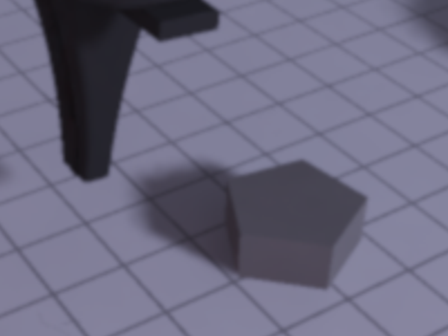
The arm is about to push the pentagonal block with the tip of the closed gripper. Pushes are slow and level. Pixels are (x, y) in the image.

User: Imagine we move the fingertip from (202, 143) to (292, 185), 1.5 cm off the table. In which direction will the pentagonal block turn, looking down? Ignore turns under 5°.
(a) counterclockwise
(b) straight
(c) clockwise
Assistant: c
